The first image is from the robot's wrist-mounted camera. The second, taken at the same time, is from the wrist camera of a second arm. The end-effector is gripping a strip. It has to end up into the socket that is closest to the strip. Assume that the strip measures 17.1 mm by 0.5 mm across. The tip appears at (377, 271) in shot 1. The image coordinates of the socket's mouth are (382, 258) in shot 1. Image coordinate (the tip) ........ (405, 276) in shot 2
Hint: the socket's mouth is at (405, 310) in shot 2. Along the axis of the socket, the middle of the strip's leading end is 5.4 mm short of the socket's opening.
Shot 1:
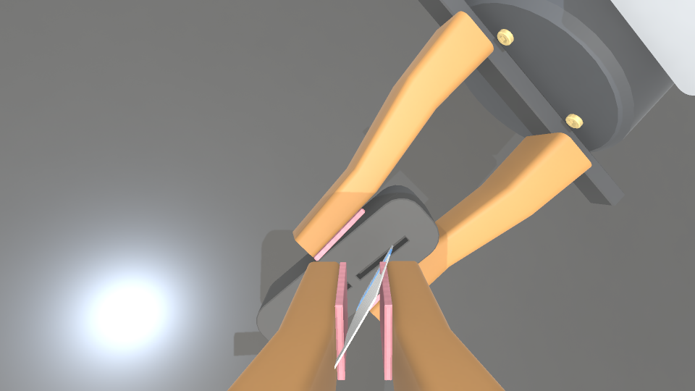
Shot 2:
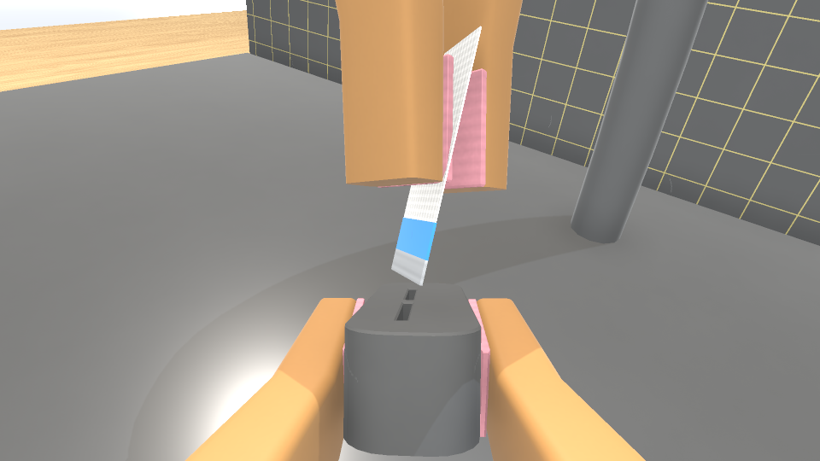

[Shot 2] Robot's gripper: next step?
Tilt the strip's rear end 12° left, pivoting on its tip. Twist it 20° clockwise, as seen from its rear end. Move the strip 2.2 mm to the near side. Then push it straight in.

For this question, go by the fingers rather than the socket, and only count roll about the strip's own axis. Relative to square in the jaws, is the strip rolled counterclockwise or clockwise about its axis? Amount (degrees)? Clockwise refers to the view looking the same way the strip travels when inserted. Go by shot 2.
clockwise, 30°
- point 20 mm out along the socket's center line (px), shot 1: (386, 292)
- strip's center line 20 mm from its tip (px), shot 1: (367, 296)
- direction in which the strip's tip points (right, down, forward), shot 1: [0.18, -0.10, 0.98]
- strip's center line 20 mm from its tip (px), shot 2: (431, 163)
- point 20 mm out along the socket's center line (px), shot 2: (406, 190)
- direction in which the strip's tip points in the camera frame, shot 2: [-0.23, 0.97, 0.00]
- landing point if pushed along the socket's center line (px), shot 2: (404, 308)
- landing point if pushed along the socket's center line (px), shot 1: (376, 263)

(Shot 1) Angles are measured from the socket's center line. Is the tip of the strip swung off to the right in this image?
Yes.

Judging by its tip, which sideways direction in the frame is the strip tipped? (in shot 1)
Right
